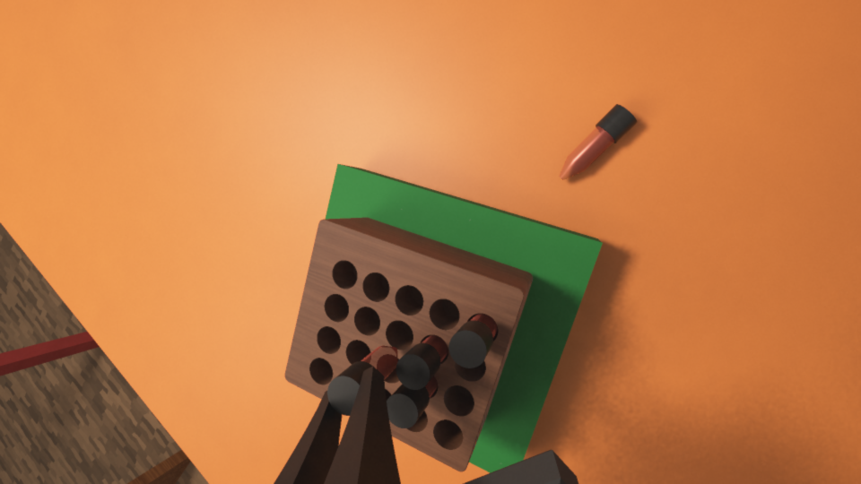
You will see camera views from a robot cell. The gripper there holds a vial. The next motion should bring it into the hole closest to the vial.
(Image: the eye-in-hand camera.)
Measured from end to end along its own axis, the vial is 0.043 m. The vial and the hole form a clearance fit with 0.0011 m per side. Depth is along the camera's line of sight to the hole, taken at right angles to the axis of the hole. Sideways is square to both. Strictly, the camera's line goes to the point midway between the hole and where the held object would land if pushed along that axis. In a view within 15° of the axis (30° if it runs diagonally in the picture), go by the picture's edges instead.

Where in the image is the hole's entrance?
[399, 335]
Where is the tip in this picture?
[394, 350]
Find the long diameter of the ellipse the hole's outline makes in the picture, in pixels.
31 px
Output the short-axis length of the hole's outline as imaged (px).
27 px
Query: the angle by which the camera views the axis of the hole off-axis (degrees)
30°
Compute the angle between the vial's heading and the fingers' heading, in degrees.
29°
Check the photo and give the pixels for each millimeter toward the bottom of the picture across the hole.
2.3
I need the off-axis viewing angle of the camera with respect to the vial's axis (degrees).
30°
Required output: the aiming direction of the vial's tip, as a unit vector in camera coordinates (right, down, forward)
[0.29, -0.09, 0.95]
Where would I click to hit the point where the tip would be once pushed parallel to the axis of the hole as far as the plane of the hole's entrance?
[398, 347]
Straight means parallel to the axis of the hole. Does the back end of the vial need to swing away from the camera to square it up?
Yes
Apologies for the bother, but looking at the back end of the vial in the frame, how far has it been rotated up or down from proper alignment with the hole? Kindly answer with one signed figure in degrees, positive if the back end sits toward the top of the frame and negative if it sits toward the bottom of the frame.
-2°
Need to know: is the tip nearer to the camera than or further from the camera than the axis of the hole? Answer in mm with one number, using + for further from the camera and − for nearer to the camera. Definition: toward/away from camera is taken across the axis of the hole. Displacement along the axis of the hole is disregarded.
4.0
